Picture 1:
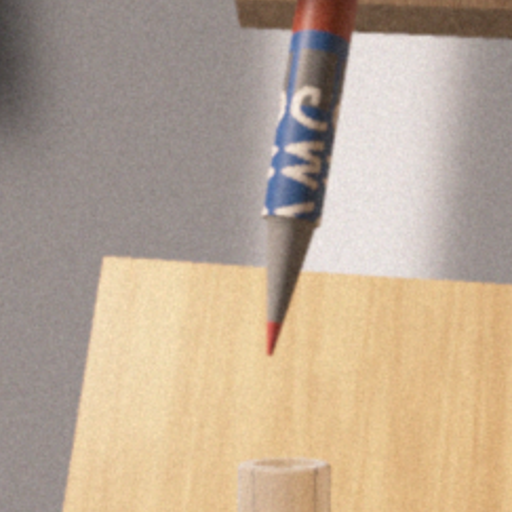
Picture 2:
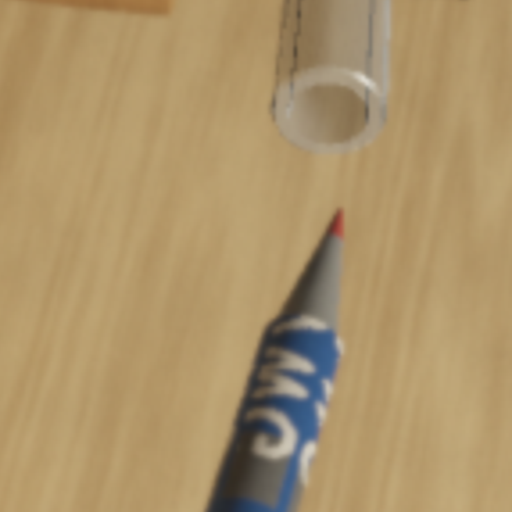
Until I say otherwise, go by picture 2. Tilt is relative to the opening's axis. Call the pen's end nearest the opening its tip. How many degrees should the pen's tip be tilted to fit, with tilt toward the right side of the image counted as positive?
-9°

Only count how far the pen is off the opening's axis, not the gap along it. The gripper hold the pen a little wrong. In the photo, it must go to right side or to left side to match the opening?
Left side
